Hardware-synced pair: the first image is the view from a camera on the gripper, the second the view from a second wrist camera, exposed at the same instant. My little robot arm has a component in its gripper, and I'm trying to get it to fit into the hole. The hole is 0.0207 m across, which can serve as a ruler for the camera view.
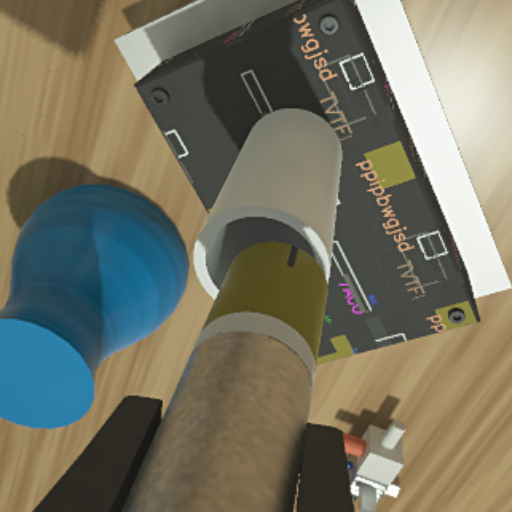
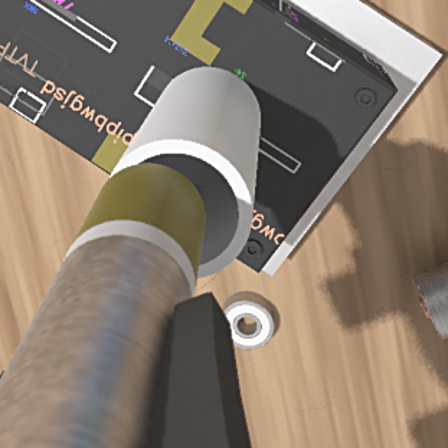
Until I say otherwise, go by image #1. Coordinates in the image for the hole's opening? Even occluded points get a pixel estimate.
(260, 265)

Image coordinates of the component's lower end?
(277, 284)

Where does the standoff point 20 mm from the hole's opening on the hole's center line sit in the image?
(237, 347)

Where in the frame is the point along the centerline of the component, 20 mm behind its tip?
(252, 367)

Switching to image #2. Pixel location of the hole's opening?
(176, 211)

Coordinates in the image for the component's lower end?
(150, 214)

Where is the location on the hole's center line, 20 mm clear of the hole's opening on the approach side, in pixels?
(153, 281)

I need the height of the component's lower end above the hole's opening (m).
0.0020 m

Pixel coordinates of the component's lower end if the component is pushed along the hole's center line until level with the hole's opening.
(152, 208)

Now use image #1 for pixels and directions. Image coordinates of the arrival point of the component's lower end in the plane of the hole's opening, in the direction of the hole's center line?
(279, 277)

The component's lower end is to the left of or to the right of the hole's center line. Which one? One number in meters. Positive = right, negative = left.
0.0038

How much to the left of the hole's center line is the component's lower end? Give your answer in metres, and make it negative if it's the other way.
-0.0038

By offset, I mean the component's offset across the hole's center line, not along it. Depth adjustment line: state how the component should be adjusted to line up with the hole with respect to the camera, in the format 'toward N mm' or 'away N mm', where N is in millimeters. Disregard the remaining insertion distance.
toward 1.5 mm
